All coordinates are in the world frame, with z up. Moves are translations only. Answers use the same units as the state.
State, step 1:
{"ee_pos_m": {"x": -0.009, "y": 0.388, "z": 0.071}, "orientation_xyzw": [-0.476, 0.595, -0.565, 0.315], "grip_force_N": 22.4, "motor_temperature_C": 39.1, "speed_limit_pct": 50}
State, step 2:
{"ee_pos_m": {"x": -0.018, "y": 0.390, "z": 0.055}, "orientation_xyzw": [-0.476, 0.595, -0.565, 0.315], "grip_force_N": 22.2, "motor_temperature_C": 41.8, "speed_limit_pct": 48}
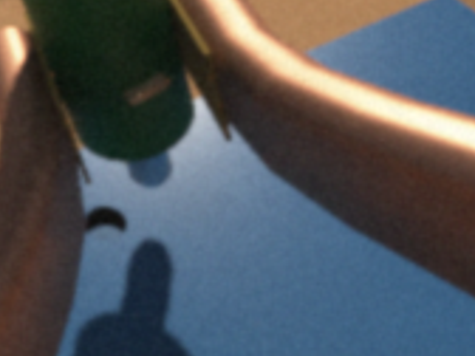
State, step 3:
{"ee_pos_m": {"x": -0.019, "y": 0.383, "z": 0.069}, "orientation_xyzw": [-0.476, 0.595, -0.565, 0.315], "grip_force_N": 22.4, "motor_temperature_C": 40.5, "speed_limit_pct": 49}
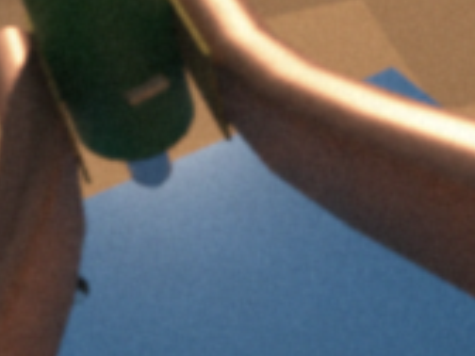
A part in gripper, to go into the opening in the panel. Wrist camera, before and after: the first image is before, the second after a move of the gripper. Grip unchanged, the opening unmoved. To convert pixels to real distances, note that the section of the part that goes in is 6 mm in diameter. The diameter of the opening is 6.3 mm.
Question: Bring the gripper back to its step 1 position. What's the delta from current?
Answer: {"x": 0.010, "y": 0.005, "z": 0.002}
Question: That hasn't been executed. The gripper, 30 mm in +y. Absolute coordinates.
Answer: {"x": -0.019, "y": 0.413, "z": 0.069}
